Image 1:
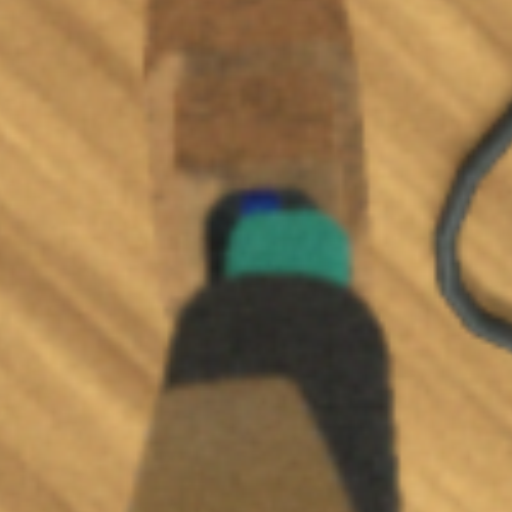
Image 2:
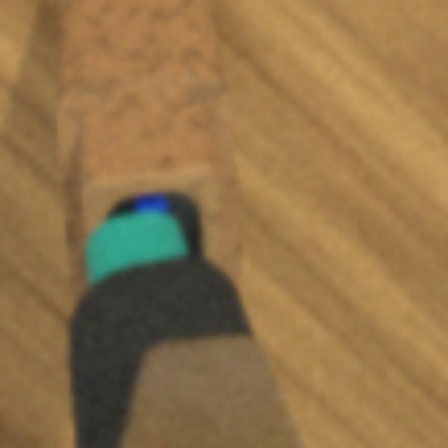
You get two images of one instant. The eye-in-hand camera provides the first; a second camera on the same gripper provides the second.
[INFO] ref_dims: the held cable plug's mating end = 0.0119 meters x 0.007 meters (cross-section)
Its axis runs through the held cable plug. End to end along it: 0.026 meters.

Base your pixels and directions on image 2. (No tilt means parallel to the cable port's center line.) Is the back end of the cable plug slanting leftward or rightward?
It slants rightward.
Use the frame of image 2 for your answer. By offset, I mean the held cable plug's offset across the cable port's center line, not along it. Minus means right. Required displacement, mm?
-1.5 mm
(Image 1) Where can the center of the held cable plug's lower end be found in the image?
(295, 308)
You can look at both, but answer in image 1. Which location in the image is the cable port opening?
(267, 287)
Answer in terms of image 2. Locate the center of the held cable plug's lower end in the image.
(137, 293)
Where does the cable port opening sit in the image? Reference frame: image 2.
(156, 273)
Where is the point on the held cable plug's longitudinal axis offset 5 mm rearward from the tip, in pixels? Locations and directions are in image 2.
(148, 340)
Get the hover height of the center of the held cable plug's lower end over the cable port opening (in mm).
2.0 mm
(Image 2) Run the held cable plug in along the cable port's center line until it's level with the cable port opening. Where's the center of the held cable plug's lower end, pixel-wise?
(136, 275)
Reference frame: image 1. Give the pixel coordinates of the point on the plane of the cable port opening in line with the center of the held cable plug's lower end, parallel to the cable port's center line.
(292, 285)
